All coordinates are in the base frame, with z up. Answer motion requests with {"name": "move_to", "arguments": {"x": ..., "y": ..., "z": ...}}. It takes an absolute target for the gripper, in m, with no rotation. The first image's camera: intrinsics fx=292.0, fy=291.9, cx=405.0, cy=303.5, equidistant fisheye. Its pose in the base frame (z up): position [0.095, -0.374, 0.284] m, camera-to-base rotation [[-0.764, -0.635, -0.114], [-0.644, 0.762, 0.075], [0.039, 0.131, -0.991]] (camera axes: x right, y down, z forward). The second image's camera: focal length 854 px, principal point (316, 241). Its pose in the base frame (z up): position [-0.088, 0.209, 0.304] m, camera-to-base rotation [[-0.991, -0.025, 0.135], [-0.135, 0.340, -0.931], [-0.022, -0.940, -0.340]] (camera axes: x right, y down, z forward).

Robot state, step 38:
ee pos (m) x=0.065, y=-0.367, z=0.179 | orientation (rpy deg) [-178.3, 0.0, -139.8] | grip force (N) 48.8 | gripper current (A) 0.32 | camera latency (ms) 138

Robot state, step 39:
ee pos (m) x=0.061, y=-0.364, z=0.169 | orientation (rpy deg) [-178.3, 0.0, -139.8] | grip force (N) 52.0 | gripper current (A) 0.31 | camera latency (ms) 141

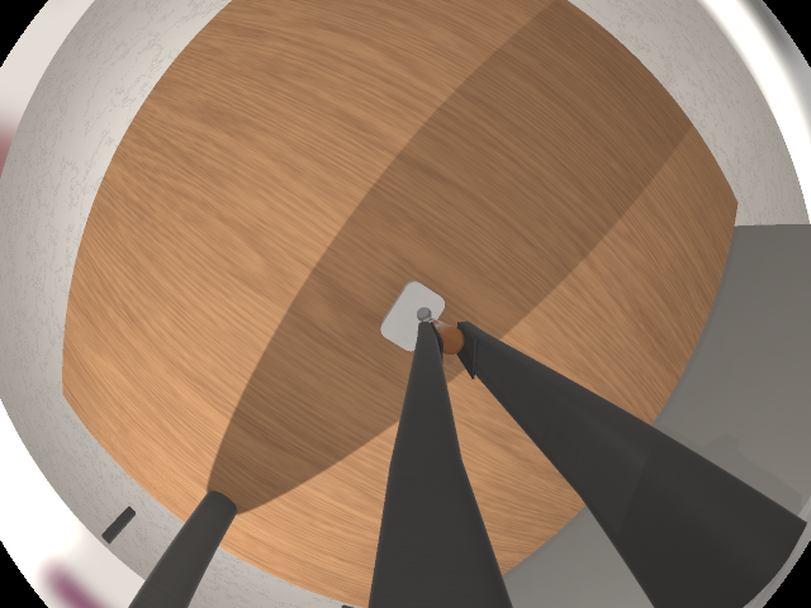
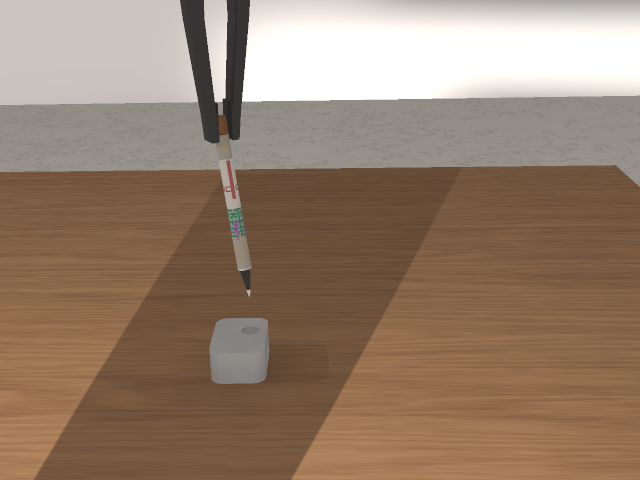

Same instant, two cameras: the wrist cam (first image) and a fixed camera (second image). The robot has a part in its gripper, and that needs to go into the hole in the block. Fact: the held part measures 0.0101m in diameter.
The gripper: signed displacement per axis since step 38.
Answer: x=-0.004, y=0.003, z=-0.010
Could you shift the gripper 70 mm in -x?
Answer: {"name": "move_to", "arguments": {"x": -0.009, "y": -0.364, "z": 0.169}}
